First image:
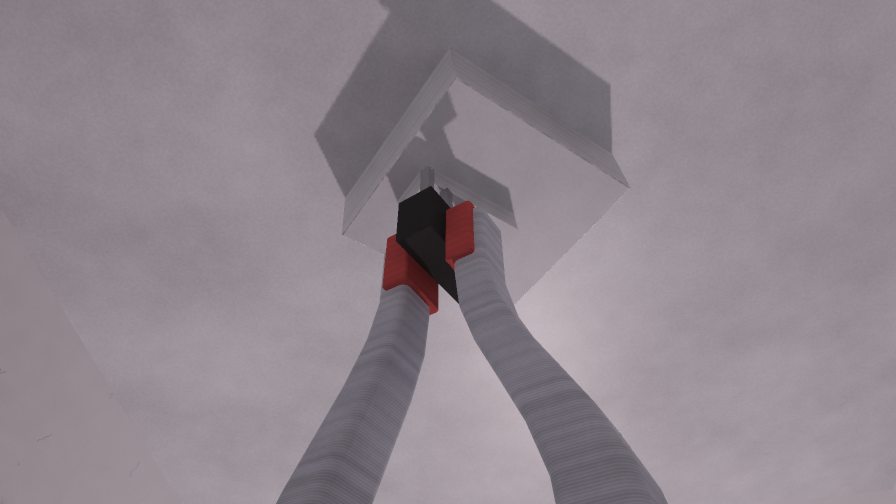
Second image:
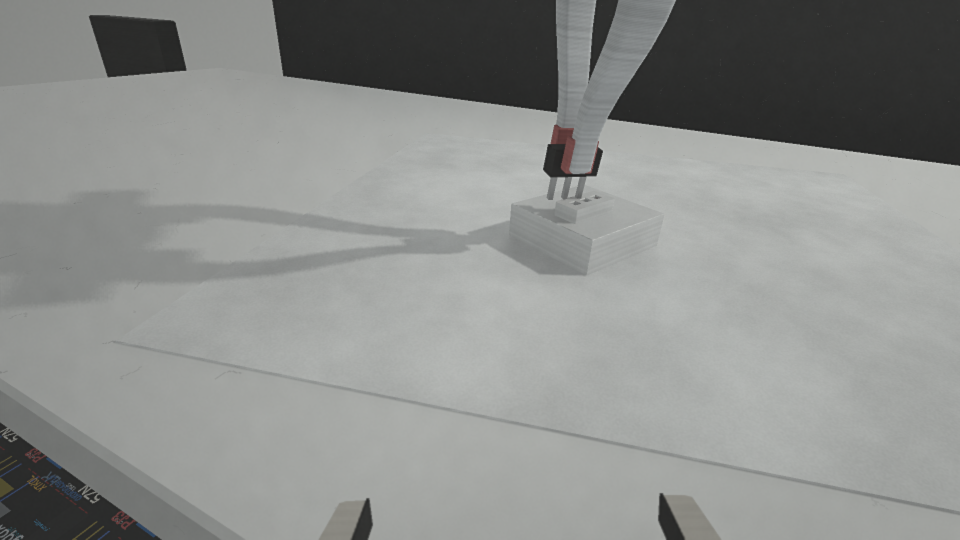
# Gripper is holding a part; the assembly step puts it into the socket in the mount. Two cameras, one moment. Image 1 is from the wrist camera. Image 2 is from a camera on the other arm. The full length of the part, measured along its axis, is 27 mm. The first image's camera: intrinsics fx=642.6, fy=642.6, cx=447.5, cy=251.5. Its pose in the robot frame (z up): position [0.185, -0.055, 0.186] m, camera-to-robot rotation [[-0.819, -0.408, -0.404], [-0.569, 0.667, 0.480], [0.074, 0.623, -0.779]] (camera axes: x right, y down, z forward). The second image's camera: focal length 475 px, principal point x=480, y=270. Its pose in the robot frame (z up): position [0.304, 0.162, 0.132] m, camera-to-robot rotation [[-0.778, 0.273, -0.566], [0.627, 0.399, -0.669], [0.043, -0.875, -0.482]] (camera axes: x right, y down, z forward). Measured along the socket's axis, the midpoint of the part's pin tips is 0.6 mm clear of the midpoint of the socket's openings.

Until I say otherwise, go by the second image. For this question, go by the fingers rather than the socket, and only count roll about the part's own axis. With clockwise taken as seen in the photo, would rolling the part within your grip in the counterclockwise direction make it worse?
Yes
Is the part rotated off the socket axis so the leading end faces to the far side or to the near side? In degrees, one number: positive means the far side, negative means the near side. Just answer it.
5
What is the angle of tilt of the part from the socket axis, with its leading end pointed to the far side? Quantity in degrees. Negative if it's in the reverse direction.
5
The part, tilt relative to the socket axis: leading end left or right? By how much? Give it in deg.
left, 5°
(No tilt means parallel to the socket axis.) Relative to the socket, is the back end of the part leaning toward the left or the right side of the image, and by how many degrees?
Toward the right side, 5 degrees
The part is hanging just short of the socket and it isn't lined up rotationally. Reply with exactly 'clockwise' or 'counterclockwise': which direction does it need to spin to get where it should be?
counterclockwise
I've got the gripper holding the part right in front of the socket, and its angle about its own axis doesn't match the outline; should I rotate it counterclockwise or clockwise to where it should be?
Rotate it 21° counterclockwise.
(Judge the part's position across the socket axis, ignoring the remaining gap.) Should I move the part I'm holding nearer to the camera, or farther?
I should move it farther.
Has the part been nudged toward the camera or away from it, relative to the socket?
Toward it
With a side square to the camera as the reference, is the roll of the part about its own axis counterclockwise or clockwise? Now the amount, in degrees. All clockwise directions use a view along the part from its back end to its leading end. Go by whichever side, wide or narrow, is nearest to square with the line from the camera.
counterclockwise, 31°
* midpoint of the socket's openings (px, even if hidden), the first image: x=459, y=224
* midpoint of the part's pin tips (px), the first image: x=446, y=192
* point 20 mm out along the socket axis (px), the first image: x=466, y=273
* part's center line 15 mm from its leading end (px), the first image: x=445, y=232
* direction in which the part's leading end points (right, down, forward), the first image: [0.00, -0.69, 0.72]
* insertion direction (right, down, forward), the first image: [-0.07, -0.62, 0.78]
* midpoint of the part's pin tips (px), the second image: x=563, y=198
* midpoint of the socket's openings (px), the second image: x=585, y=199
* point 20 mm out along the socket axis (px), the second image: x=591, y=160
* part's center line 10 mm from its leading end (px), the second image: x=568, y=179
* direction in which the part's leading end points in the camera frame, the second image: [-0.11, 0.82, 0.56]
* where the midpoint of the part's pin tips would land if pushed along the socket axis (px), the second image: x=563, y=199
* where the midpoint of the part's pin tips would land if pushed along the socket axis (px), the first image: x=445, y=191
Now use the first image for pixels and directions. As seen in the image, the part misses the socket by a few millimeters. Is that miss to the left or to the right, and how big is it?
To the left, 2.2 mm
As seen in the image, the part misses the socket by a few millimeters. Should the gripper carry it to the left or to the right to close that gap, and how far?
To the right, 2.2 mm
